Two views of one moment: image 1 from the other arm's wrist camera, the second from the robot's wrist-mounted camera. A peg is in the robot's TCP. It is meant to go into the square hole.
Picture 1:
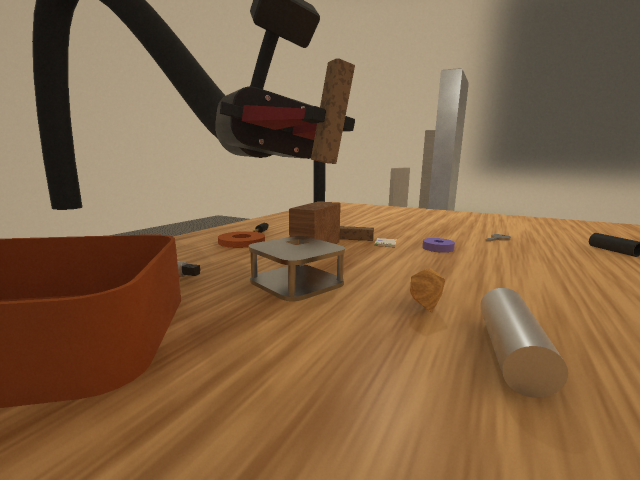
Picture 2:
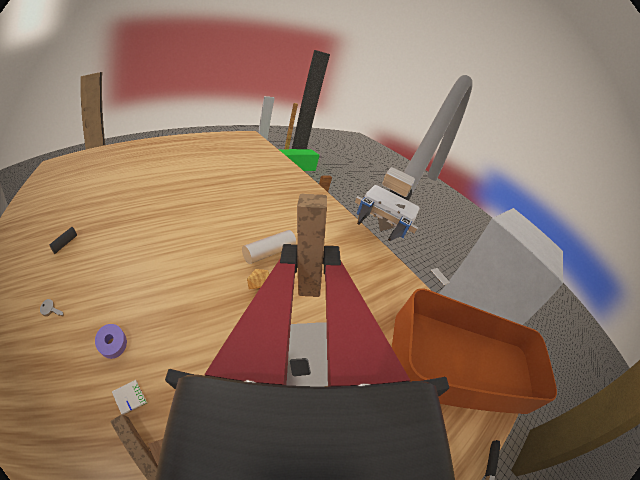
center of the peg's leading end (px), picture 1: [323, 161]
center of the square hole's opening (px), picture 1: [297, 242]
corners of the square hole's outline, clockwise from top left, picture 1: [284, 241], [299, 239], [310, 242], [296, 245]
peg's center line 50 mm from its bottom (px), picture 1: [337, 86]
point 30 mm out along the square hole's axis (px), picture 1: [297, 205]
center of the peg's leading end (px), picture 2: [309, 288]
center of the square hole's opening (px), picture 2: [300, 367]
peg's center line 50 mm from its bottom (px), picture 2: [311, 223]
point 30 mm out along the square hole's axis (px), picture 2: [307, 351]
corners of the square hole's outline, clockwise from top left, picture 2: [289, 359], [307, 357], [311, 374], [292, 376]
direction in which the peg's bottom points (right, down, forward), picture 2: [-0.05, 0.80, 0.59]
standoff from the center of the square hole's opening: 63.5 mm
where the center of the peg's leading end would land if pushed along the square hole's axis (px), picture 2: [294, 334]
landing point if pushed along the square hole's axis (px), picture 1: [322, 249]
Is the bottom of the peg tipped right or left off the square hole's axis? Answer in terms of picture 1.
left
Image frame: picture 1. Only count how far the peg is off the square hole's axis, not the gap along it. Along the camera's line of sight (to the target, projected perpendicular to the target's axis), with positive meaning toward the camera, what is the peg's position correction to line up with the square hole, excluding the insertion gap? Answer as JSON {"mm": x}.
{"mm": -23.8}
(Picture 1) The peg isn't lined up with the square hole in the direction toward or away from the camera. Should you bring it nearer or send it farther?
Farther
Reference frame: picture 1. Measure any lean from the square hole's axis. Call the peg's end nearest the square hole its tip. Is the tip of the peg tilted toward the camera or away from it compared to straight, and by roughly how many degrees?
Toward the camera, 3°
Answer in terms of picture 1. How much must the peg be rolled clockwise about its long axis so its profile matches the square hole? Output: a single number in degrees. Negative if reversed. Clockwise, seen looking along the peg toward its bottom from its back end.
-15
